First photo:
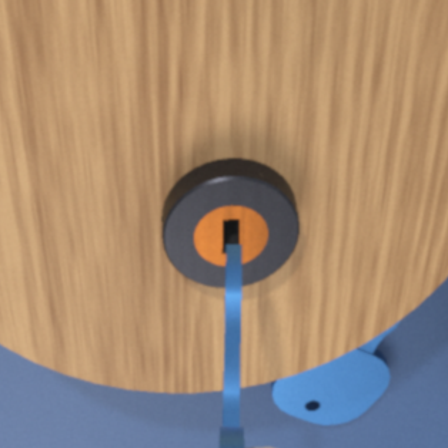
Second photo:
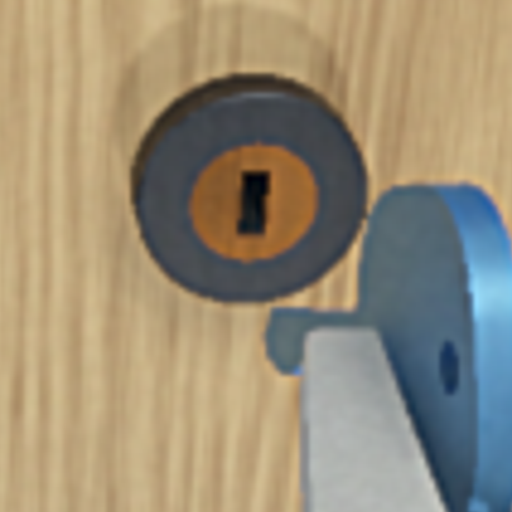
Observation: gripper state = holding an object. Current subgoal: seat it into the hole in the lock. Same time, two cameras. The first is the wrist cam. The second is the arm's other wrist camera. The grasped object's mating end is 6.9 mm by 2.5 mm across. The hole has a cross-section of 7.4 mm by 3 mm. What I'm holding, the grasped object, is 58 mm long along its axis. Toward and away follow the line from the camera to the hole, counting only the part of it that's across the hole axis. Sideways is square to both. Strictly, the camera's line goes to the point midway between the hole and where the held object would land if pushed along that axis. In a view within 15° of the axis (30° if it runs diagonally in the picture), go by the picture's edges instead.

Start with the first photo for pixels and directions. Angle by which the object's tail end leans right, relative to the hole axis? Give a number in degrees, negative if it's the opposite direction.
-6
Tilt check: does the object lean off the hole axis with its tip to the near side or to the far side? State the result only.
near side
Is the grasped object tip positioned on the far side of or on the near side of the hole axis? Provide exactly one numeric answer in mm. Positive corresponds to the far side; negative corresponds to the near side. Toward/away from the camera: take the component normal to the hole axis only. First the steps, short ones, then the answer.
The first photo: tip at (234, 247), hole at (230, 236)
The second photo: tip at (276, 343), hole at (253, 203)
Let g be the gap along the axis, d the offset away from the first photo's camera, and s the offset to the right in the first photo
s ≈ 0.3 mm
In the first photo it looks 1.7 mm out along the axis: 0.61 g + 0.79 d = 1.7
In the second photo it looks 13.4 mm out along the axis: 0.46 g - 0.84 d - 0.29 s = 13.4
Solving: g = 13.8 mm, d = -8.5 mm
Answer: -8.5
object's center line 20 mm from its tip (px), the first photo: (231, 366)
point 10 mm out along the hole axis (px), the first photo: (234, 273)
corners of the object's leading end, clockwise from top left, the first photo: (226, 244), (242, 244), (241, 249), (226, 249)
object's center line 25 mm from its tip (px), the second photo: (355, 352)
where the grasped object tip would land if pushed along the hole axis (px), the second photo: (252, 277)
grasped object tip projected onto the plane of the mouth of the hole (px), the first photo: (228, 195)
